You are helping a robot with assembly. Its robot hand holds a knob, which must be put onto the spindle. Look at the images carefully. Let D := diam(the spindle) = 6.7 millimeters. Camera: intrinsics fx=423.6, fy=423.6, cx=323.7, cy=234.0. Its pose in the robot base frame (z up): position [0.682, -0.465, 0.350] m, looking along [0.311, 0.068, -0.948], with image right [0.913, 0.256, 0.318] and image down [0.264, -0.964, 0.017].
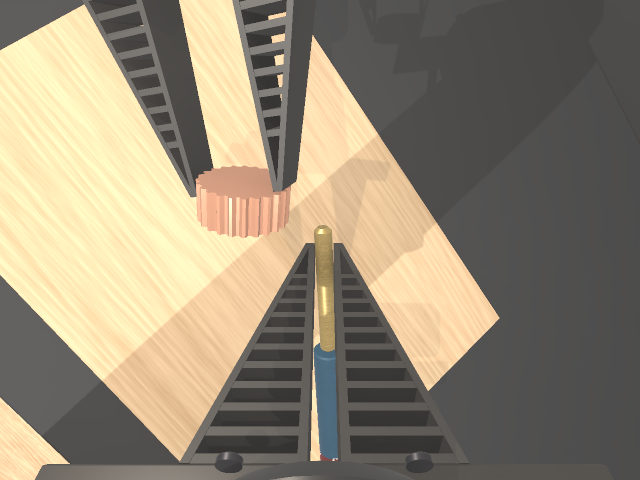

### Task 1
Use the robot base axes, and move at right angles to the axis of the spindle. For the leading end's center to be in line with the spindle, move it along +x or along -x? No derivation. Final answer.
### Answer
+x

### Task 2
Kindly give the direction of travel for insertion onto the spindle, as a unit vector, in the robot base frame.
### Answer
[0.40, -0.85, -0.34]

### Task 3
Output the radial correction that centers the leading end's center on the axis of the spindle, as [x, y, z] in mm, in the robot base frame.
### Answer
[25.3, 6.6, 13.7]

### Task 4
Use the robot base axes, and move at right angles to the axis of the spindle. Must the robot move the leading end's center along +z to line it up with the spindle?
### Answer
Yes

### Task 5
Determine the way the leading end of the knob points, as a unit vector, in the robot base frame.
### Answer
[0.28, -0.85, -0.45]

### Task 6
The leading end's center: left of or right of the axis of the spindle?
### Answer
Left

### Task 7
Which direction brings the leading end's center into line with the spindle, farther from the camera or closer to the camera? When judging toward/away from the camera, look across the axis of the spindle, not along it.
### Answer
Closer

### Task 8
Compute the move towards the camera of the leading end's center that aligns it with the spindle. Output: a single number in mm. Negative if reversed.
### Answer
8.0

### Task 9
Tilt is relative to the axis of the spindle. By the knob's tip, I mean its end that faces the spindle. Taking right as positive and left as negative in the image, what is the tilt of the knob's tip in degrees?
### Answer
-8°

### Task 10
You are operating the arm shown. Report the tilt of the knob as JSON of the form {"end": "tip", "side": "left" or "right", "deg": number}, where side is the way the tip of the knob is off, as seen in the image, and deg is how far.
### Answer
{"end": "tip", "side": "left", "deg": 8}

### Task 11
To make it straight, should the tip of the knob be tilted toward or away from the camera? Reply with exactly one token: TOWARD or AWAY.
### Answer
TOWARD

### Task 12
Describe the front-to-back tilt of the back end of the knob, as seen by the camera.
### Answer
Leaning toward the camera

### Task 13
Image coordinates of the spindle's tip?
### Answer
[322, 226]

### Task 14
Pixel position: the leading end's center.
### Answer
[243, 216]

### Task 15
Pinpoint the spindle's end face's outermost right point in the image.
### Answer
[327, 226]

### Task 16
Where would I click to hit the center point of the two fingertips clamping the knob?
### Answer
[243, 189]

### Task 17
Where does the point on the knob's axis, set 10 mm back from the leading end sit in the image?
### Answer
[244, 191]

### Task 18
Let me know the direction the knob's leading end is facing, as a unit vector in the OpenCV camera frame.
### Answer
[-0.10, 0.88, 0.46]

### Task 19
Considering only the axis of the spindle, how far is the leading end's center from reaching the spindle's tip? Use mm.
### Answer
3.5 mm

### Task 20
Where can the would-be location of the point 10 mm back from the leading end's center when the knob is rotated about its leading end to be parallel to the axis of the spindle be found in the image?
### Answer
[240, 190]

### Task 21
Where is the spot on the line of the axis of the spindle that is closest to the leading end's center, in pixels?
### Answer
[322, 217]

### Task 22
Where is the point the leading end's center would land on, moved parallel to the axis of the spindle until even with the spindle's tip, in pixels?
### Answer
[245, 225]
